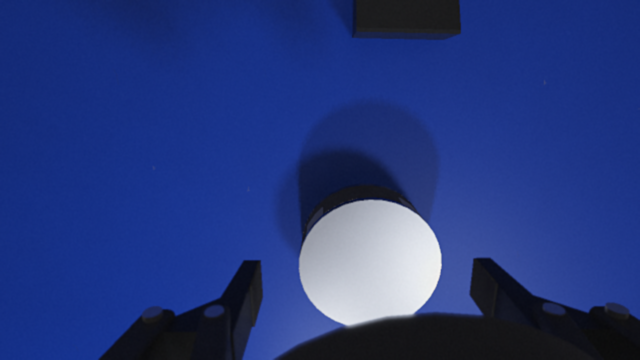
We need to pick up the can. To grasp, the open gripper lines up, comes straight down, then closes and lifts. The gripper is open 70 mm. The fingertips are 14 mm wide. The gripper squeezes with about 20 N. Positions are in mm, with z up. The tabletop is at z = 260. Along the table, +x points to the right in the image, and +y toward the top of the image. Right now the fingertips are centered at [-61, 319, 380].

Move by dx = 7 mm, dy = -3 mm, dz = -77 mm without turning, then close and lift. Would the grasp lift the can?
No.
